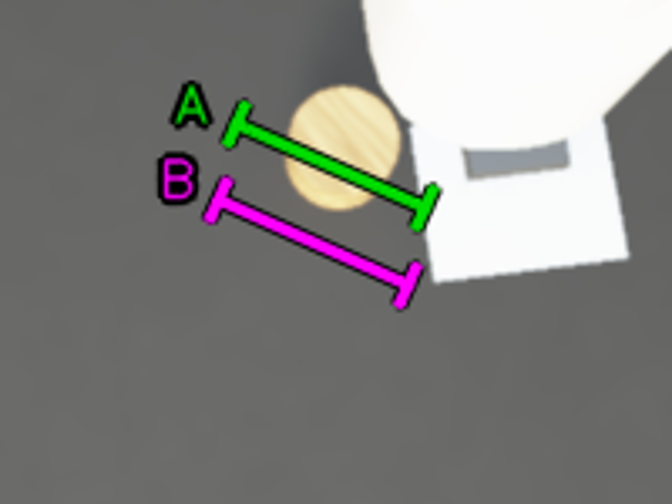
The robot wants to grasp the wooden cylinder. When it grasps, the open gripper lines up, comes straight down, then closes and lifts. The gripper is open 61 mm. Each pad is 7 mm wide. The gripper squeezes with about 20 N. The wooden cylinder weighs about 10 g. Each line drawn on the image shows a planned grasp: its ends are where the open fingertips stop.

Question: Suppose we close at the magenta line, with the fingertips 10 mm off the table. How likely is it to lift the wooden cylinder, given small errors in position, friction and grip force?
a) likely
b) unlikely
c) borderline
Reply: b
